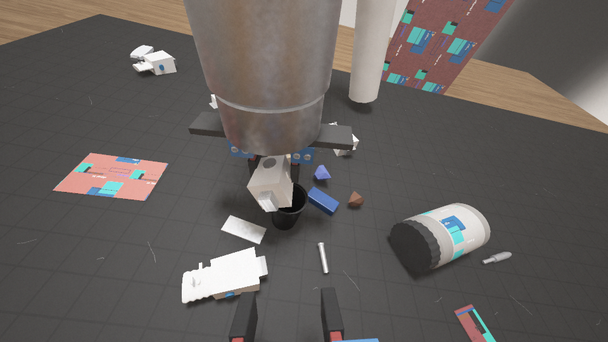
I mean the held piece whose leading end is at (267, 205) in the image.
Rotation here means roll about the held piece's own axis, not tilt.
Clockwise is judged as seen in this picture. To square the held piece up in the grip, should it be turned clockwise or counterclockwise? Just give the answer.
Clockwise
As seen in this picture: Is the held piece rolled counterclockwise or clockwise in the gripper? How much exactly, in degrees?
Counterclockwise, 19°
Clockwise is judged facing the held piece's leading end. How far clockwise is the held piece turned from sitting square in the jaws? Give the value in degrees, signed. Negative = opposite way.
-19
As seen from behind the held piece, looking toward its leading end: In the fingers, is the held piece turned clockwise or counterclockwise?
Clockwise
